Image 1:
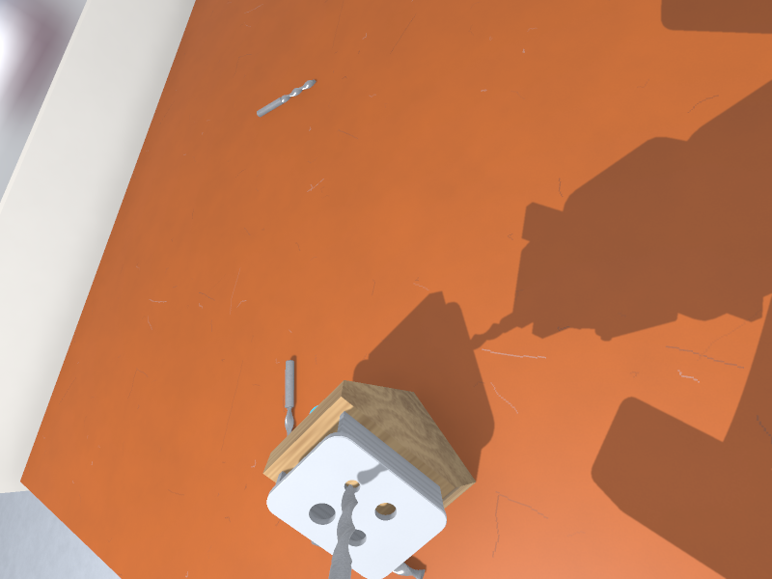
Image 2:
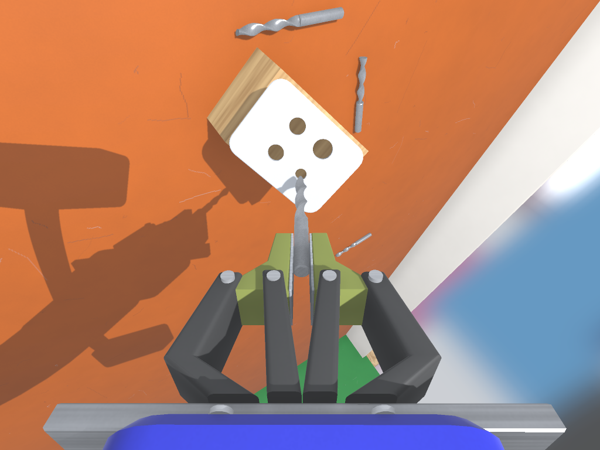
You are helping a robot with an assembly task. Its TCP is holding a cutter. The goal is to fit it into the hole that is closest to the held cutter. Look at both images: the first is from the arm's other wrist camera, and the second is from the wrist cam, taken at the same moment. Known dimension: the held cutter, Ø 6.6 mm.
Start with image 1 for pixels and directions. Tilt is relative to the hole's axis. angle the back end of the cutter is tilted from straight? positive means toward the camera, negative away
+13°
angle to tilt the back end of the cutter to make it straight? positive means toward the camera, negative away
-13°
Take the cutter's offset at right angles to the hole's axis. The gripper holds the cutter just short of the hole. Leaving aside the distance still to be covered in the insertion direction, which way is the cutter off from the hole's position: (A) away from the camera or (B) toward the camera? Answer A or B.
B
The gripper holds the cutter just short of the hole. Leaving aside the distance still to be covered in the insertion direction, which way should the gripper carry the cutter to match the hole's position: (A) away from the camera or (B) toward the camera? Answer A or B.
A
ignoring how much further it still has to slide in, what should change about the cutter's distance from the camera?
make it farther
